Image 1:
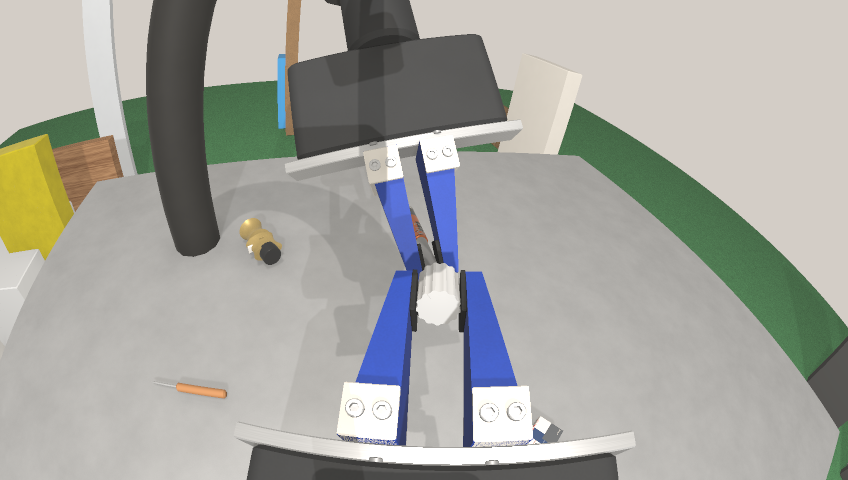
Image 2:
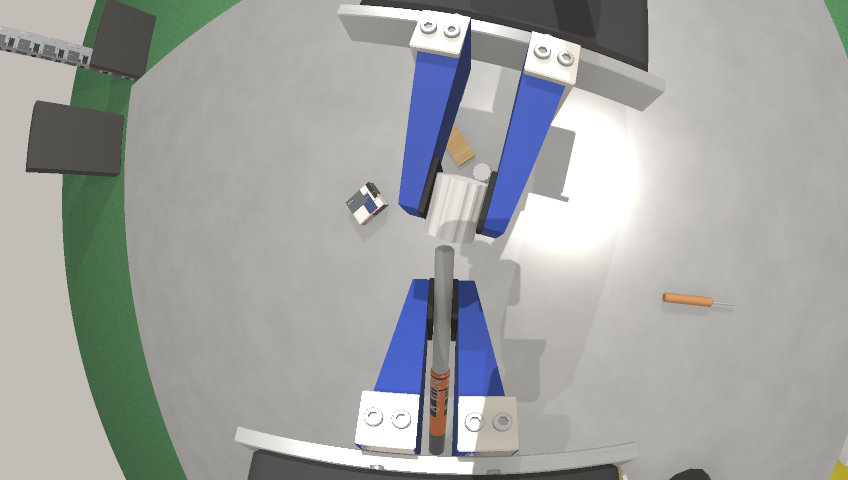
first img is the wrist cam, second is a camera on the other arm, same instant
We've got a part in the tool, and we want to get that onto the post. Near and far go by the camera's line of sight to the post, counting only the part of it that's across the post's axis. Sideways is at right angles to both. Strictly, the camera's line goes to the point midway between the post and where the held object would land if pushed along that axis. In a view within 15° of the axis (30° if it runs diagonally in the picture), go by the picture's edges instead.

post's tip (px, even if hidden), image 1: [440, 288]
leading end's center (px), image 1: [438, 279]
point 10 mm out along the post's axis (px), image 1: [444, 298]
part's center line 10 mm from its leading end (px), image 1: [438, 293]
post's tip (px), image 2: [444, 248]
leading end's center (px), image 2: [448, 234]
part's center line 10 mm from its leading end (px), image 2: [455, 206]
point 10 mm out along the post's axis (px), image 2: [445, 223]
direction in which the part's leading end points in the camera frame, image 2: [-0.23, 0.93, 0.29]
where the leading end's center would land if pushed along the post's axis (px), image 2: [447, 259]
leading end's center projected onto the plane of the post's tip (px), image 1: [434, 270]
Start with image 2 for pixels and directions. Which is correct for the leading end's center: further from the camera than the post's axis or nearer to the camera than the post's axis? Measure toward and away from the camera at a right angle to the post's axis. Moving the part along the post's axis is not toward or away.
nearer
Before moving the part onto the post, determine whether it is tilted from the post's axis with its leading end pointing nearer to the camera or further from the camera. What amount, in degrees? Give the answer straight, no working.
6 degrees nearer
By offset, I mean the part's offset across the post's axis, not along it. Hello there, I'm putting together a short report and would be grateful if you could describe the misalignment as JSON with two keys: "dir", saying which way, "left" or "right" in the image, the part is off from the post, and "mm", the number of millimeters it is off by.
{"dir": "right", "mm": 1}
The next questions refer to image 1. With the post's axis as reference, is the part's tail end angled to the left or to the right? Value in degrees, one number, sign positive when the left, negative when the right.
14
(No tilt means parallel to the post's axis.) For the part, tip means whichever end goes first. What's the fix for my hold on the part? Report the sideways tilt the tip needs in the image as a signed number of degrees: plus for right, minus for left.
-14°
